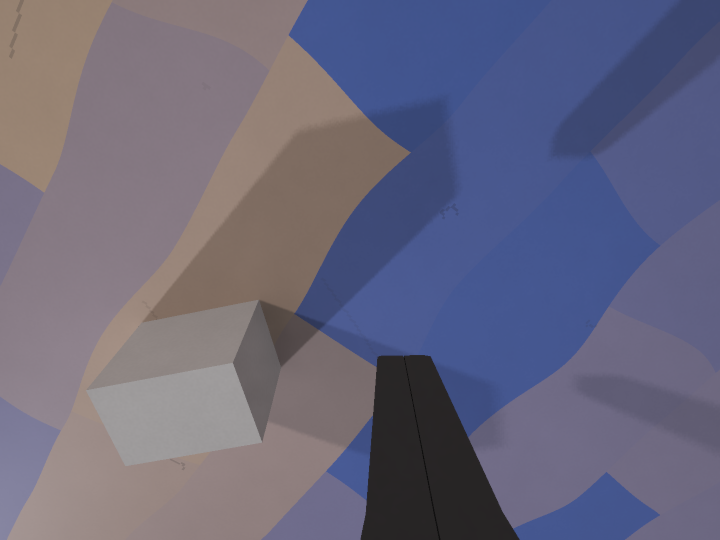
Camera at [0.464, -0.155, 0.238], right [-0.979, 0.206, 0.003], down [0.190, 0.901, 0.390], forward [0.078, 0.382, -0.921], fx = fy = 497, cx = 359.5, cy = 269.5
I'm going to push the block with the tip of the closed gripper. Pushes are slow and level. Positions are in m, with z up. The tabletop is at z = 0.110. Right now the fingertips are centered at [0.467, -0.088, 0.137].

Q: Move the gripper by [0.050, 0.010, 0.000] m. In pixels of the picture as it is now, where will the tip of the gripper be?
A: [216, 430]

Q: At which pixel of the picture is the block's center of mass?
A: [196, 377]

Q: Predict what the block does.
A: It slides, and turns clockwise by about 25° (seen from above).

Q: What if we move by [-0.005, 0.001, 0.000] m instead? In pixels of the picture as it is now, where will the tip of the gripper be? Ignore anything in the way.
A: [426, 362]

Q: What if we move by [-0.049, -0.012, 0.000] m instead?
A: [612, 279]

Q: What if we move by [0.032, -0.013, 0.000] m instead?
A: [258, 342]
